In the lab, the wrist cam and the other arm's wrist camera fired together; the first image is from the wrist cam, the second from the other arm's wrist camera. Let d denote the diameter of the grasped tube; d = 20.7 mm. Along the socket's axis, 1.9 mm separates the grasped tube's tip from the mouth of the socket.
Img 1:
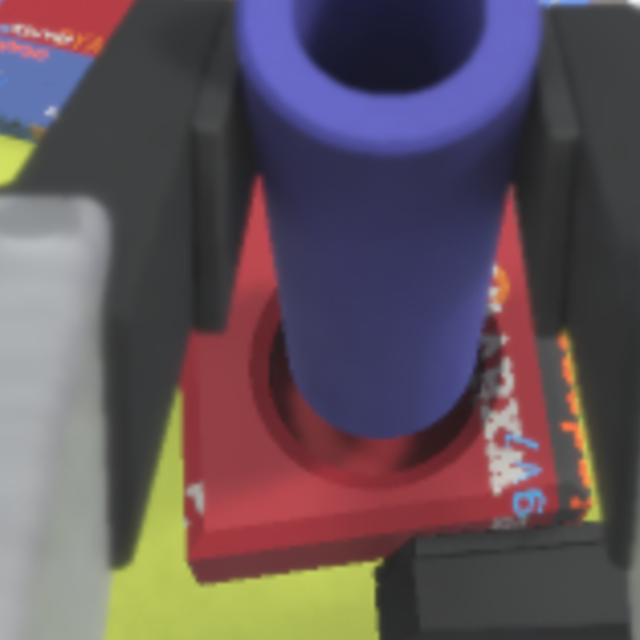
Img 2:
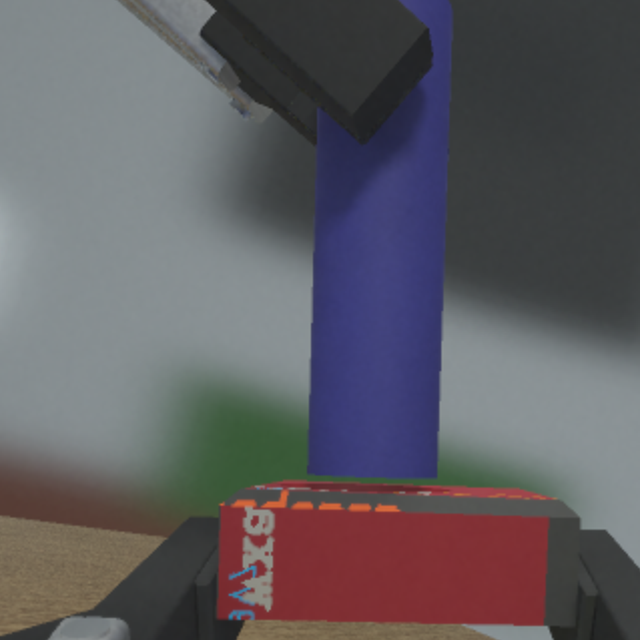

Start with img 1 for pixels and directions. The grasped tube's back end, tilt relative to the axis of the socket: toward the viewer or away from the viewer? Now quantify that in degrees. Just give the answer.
0°

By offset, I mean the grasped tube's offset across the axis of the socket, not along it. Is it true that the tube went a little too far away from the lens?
Yes

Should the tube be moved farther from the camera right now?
No

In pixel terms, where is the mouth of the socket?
(377, 357)

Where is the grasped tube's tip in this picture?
(382, 341)

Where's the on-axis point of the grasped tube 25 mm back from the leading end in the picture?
(384, 261)

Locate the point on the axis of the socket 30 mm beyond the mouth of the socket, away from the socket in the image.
(379, 260)

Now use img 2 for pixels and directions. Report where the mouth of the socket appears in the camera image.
(365, 487)

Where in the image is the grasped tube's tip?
(372, 476)

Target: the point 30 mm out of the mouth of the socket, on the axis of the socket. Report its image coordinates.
(372, 300)

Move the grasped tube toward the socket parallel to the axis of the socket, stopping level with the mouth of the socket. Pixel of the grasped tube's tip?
(372, 488)

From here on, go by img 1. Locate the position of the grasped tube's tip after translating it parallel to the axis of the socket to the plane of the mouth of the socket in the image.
(382, 347)
